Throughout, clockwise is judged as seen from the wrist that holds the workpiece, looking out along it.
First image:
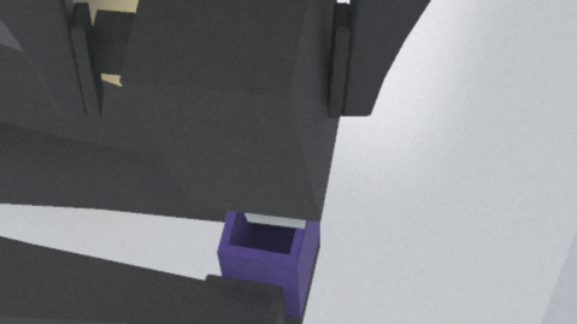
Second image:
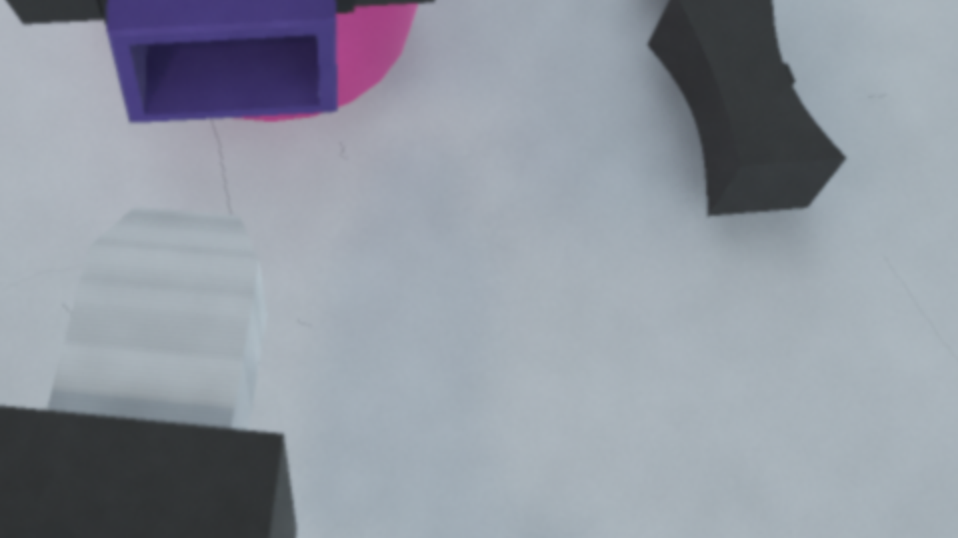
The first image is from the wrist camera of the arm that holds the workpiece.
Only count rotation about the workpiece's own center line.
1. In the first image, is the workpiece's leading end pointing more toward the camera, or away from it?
away
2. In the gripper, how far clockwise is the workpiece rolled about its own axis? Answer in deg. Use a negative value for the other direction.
10.9
